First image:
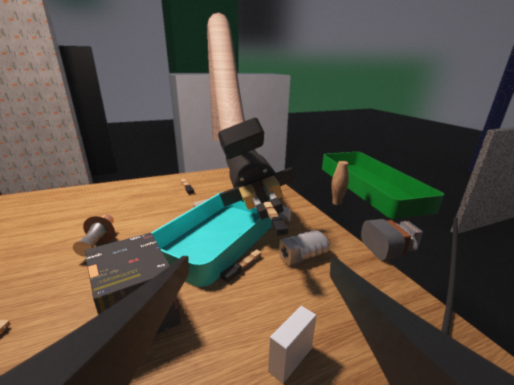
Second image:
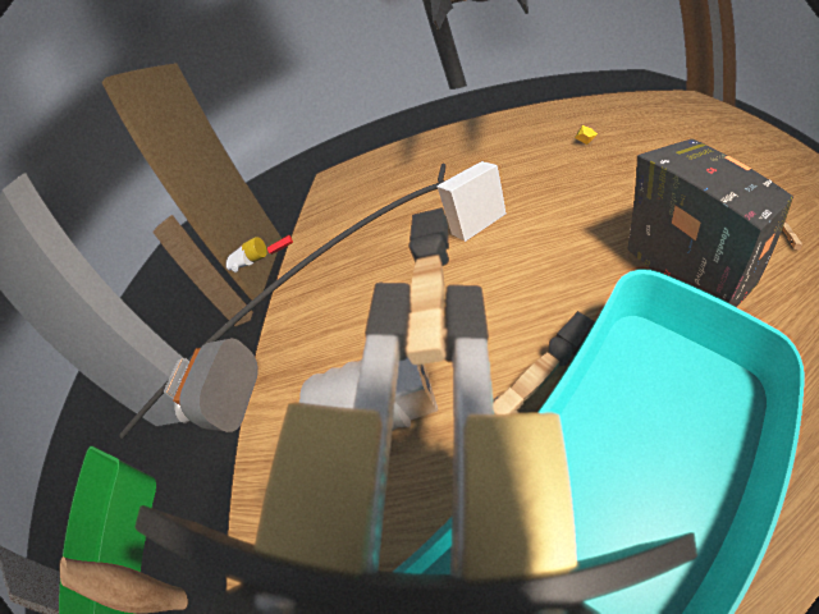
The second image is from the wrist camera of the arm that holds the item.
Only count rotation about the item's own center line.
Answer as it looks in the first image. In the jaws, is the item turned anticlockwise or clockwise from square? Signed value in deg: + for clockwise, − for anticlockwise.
17

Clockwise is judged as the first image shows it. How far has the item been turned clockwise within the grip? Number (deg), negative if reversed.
17
